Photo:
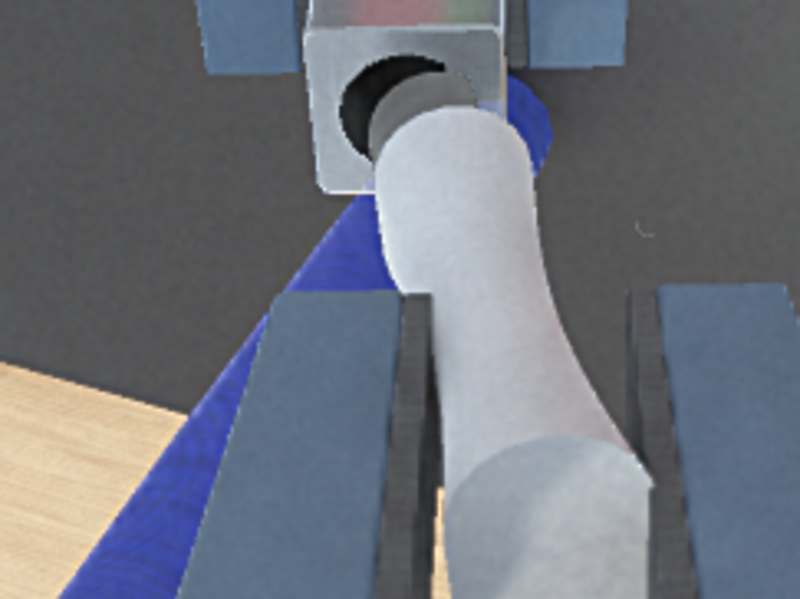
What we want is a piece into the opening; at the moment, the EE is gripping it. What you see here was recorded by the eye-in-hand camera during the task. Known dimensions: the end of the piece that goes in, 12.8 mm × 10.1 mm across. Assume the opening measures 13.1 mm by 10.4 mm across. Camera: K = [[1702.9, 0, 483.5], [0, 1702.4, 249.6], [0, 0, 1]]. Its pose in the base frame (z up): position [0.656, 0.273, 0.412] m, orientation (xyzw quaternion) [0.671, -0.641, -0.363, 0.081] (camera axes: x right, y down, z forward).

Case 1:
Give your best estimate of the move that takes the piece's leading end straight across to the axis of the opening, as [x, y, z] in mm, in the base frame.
[0.3, 2.5, 1.0]

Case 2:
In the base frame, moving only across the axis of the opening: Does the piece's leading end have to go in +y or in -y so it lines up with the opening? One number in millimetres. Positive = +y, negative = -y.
2.5

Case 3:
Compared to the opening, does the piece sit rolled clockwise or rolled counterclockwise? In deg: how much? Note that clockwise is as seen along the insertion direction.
Counterclockwise, 3°

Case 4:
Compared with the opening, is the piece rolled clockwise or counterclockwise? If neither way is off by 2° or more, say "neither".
Counterclockwise

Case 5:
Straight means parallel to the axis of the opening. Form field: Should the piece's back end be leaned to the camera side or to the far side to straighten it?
The back end should be leaned 7° to the far side.

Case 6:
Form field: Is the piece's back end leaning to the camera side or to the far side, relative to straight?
The back end leans 7° to the camera side.

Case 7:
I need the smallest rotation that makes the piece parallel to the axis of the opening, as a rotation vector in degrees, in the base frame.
[-9, -5, -2]

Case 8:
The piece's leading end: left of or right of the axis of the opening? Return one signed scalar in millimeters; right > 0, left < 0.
2.7

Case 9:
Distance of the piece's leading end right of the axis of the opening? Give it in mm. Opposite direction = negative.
2.7

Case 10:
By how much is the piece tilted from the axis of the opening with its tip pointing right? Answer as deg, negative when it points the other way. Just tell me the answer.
-8

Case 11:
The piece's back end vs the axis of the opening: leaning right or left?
Right

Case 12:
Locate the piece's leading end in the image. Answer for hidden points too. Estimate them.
(435, 131)

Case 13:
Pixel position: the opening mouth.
(408, 114)

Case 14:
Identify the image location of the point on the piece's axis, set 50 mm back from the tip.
(523, 447)
